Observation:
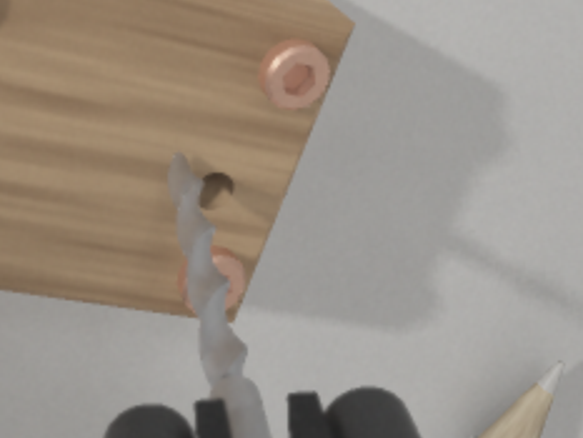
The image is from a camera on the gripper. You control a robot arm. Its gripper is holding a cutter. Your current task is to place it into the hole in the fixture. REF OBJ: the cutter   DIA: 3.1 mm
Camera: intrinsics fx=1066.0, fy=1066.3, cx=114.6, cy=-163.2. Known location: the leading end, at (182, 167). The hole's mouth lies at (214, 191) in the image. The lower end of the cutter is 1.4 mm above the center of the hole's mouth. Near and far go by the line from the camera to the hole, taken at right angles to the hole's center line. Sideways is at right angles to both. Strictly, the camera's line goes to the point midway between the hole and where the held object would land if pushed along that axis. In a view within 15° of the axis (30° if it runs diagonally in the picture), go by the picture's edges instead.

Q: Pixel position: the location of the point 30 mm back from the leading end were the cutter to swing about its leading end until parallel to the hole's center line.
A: (337, 419)
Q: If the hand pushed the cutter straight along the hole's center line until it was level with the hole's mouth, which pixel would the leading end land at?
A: (177, 159)
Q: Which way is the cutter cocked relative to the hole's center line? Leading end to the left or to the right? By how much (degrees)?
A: Right, 8.1°
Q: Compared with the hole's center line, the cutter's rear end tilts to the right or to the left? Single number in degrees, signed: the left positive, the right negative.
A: +8.1
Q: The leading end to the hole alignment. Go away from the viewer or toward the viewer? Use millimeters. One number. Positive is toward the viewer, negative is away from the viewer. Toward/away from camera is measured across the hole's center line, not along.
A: -5
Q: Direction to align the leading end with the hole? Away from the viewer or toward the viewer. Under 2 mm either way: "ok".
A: Away
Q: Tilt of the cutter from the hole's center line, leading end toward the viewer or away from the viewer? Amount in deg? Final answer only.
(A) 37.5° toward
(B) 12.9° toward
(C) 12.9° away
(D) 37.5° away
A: C
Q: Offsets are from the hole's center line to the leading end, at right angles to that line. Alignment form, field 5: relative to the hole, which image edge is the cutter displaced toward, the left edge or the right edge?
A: Left edge
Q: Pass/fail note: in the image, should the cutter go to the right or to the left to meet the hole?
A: To the right
